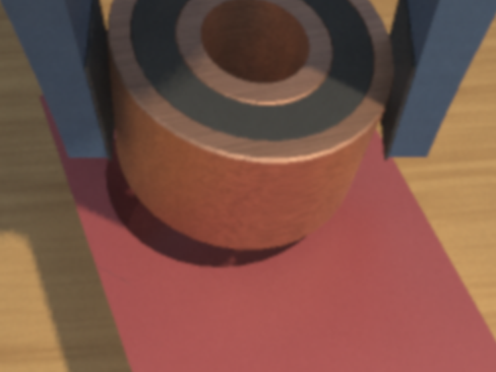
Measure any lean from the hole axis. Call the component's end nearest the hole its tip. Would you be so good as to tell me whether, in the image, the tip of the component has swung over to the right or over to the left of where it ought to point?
It has swung 7.3° over to the left.

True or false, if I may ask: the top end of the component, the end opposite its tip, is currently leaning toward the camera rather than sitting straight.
True

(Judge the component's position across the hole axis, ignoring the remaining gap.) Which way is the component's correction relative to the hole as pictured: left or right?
Left

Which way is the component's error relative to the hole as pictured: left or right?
Right

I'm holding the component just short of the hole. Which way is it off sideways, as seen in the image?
Right.
